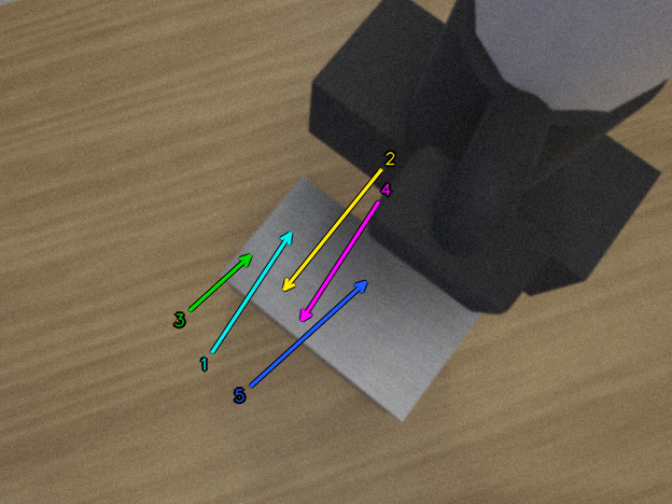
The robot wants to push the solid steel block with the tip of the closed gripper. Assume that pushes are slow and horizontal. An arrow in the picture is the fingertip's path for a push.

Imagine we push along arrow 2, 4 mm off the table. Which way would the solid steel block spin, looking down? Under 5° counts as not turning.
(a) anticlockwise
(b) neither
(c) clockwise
a
